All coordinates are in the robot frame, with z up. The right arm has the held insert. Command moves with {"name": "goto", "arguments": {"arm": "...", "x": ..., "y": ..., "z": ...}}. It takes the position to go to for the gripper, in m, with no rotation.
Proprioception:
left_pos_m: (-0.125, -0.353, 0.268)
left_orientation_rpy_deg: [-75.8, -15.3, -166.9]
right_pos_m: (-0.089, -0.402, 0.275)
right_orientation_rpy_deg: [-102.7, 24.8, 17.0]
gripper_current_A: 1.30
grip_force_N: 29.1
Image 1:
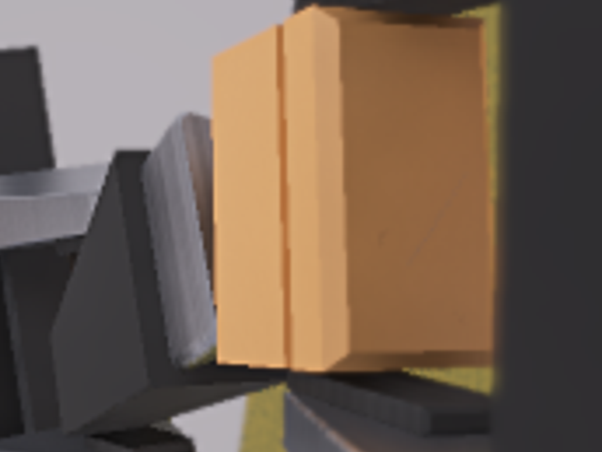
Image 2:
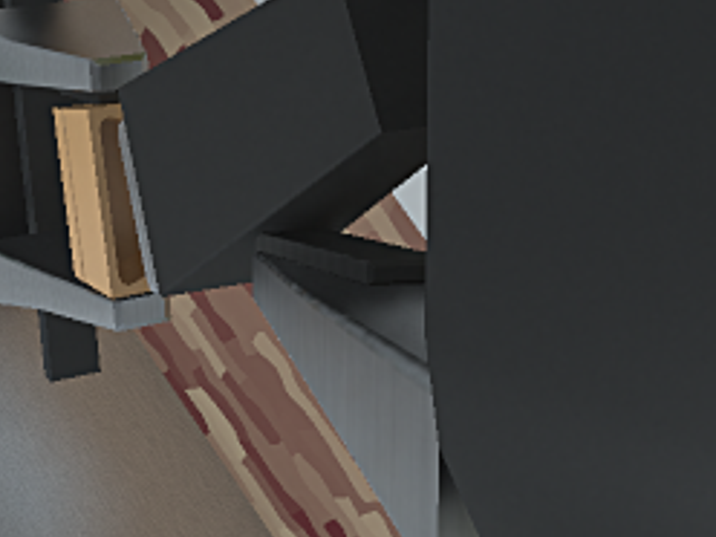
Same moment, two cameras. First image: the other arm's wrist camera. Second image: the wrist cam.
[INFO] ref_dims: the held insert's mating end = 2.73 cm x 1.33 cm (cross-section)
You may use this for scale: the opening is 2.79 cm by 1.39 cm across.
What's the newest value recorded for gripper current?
1.30 A

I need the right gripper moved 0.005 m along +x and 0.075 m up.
{"name": "goto", "arguments": {"arm": "right", "x": -0.084, "y": -0.402, "z": 0.350}}
